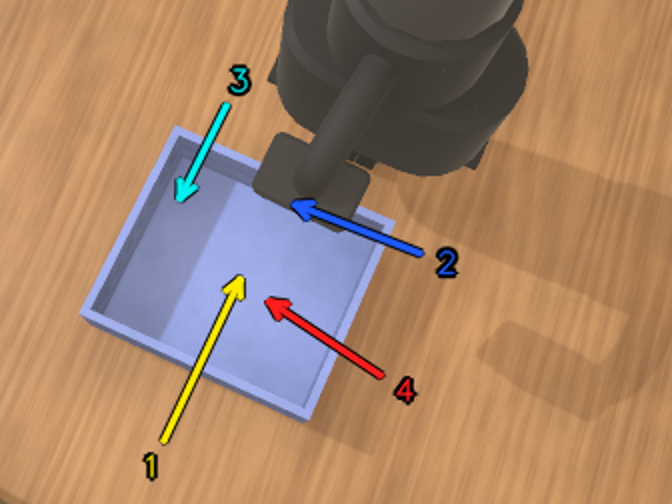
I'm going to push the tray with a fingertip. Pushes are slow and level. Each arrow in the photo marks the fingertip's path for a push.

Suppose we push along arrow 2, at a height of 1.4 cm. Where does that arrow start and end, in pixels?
From [420, 253] to [295, 204]

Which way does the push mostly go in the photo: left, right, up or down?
left

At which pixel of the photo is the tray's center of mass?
[239, 277]

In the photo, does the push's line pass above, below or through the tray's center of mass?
Above it

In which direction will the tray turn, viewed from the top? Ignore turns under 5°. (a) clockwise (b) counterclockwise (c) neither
b
